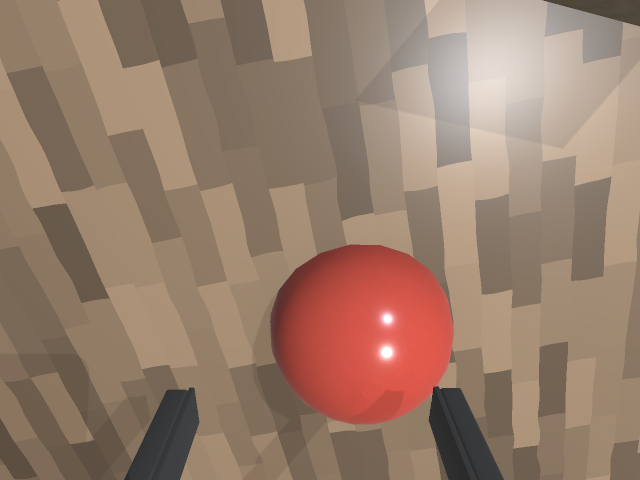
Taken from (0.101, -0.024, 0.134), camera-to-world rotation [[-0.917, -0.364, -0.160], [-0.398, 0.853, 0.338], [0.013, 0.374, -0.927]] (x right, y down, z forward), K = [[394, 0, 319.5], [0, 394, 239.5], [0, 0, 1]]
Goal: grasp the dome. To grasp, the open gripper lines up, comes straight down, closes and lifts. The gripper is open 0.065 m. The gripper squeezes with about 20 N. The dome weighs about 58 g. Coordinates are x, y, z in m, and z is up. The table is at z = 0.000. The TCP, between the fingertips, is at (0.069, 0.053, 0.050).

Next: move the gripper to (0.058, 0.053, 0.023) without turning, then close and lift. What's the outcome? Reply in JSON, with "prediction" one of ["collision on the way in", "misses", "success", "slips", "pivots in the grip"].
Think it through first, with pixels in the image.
Open fingertips: (248, 357) and (437, 356)
Their height above the table: 0.023 m
Way in: a finger hits the dome at (440, 359).
Answer: {"prediction": "collision on the way in"}

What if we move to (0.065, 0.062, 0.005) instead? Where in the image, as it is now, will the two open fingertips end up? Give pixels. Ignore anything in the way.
(230, 337) and (395, 337)

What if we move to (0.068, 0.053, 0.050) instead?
(197, 406) and (430, 404)

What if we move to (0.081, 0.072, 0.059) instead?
(122, 467) and (364, 465)

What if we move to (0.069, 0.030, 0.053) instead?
(220, 349) and (478, 348)

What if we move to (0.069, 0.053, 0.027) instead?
(216, 352) and (411, 351)

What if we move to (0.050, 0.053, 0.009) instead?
(273, 337) and (443, 336)
